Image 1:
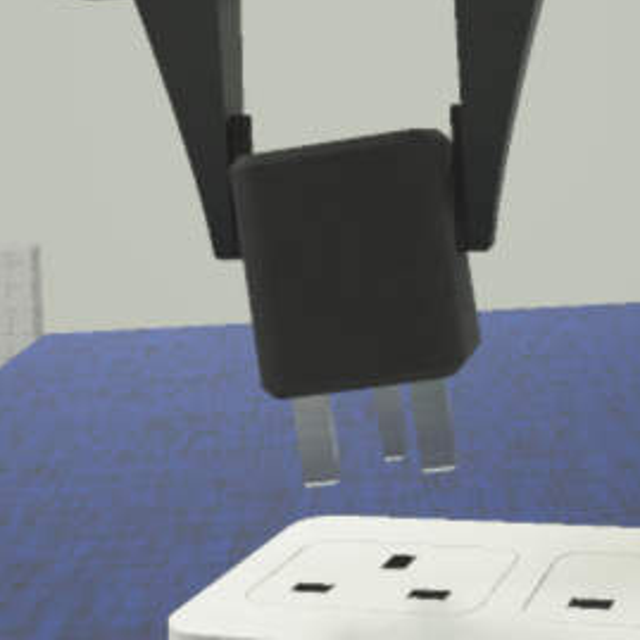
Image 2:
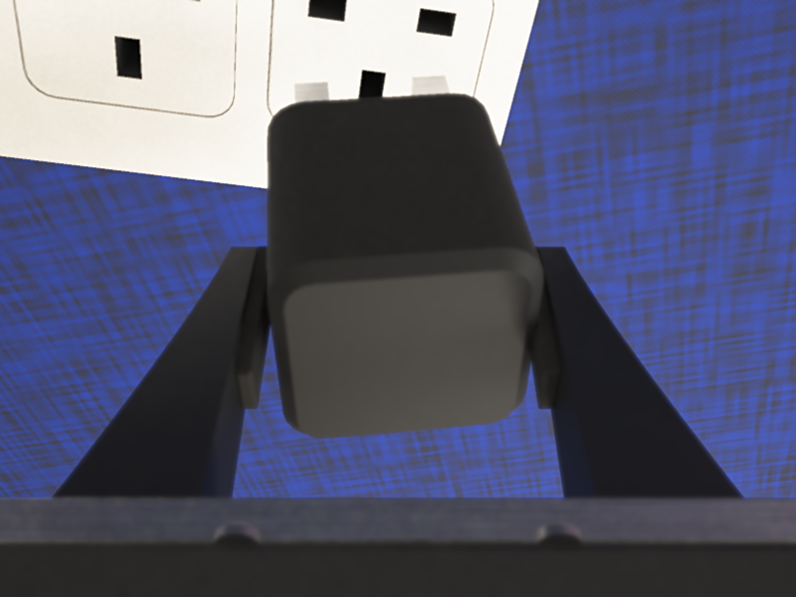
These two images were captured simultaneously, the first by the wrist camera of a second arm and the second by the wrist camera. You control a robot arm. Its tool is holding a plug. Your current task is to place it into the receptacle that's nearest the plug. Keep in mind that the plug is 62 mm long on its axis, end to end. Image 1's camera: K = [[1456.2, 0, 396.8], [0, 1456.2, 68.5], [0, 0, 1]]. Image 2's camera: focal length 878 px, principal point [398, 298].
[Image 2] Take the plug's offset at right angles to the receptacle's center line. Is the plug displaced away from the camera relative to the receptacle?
Yes

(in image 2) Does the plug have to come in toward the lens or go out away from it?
in

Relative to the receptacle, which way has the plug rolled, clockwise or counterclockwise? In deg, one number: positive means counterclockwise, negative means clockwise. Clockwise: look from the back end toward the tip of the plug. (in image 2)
8

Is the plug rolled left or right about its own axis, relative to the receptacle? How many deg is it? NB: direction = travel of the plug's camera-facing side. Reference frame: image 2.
Left, 8°

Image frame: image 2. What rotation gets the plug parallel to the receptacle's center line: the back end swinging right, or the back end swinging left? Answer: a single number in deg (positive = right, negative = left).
-6

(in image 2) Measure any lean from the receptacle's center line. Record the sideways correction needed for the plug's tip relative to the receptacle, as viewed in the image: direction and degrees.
Right, 6°

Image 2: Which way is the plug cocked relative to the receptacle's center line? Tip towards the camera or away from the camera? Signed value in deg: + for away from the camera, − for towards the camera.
-1

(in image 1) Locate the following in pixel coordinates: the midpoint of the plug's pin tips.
[390, 464]

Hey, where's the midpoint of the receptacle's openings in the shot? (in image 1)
[386, 574]

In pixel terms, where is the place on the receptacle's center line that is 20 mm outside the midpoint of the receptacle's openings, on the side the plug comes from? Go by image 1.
[381, 465]

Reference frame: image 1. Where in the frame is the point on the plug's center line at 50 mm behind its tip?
[351, 201]

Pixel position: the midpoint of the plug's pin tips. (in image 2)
[371, 130]

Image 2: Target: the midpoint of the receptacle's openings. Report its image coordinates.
[375, 58]

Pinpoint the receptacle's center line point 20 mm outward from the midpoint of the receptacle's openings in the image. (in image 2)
[373, 107]

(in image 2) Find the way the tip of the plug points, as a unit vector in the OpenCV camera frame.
[-0.11, -0.68, 0.72]

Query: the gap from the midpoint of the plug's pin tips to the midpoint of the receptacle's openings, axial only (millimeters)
18.8 mm

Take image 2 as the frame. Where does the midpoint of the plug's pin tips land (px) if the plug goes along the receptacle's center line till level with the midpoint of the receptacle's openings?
[373, 83]

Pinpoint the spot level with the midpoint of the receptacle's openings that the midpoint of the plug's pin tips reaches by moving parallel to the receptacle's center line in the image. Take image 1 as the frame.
[395, 564]

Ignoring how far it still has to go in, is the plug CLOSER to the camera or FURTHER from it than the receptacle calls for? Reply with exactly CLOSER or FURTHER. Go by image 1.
FURTHER

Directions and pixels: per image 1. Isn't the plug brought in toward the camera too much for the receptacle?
No
